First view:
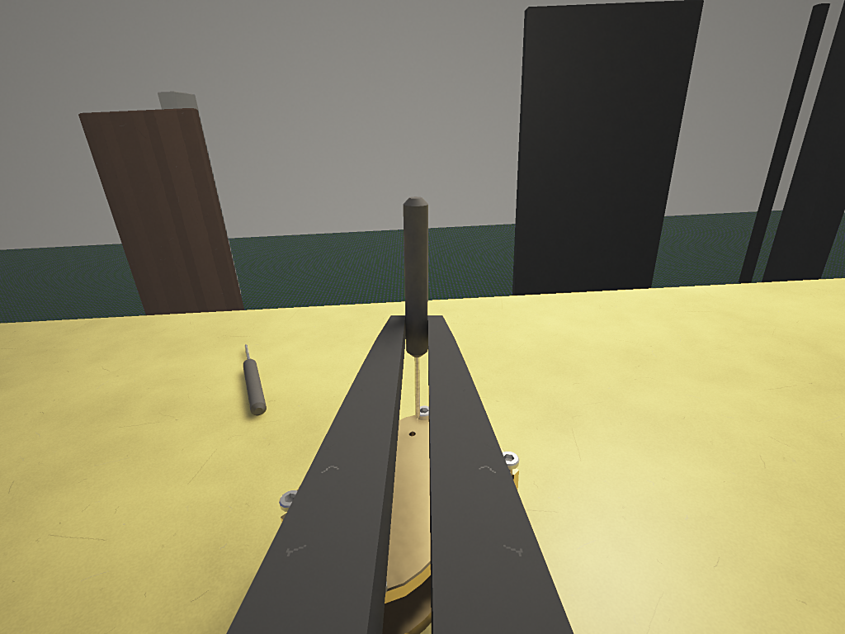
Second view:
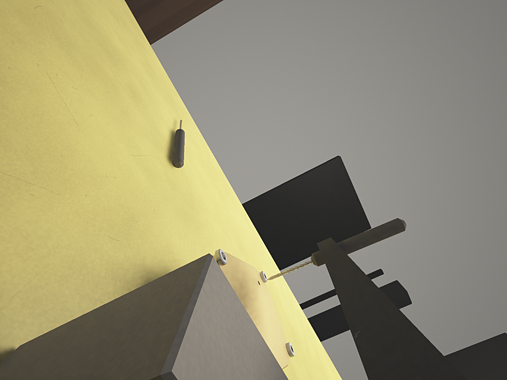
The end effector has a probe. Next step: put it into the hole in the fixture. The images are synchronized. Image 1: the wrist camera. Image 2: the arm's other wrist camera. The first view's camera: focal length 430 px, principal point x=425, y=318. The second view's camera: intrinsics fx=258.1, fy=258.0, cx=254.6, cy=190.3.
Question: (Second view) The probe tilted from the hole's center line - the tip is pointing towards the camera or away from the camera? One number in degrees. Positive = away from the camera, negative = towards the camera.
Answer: -1
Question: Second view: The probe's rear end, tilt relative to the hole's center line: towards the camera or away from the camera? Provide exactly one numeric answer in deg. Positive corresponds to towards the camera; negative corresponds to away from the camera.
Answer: -1
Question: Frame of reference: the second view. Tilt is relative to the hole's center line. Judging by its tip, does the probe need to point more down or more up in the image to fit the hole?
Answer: down
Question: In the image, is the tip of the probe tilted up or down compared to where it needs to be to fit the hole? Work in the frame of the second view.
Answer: up
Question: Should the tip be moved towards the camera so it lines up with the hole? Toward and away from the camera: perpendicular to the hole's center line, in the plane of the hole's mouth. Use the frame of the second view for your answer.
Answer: Yes
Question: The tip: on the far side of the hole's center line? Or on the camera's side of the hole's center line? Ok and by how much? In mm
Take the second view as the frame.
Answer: 3.6 mm to the far side
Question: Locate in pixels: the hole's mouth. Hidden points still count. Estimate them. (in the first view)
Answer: x=412, y=433
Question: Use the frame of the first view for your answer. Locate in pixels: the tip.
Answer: x=417, y=420
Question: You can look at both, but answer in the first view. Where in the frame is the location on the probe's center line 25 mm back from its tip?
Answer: x=417, y=361
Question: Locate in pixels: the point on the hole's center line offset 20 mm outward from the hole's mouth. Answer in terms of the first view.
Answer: x=409, y=387
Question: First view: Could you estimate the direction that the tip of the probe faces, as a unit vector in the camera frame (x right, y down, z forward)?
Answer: [0.00, 0.91, 0.41]
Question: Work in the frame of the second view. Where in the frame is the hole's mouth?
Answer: x=259, y=283
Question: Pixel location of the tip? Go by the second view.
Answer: x=266, y=280
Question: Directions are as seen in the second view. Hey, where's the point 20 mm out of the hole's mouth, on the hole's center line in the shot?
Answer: x=291, y=267
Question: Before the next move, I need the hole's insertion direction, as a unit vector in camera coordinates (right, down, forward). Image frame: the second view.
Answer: [-0.89, 0.45, 0.12]
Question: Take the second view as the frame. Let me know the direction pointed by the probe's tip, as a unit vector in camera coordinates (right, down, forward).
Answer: [-0.90, 0.41, 0.11]
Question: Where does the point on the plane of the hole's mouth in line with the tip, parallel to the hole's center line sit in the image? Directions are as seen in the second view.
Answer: x=260, y=282
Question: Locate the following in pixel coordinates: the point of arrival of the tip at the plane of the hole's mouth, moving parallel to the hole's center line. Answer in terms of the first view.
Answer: x=418, y=428
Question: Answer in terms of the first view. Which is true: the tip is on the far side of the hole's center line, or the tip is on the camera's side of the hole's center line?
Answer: Far side
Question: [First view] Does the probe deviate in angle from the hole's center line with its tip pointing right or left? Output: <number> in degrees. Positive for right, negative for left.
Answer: -2
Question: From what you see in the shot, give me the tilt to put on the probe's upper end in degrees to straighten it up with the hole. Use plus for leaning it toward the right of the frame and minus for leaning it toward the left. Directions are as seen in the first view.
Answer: -2°
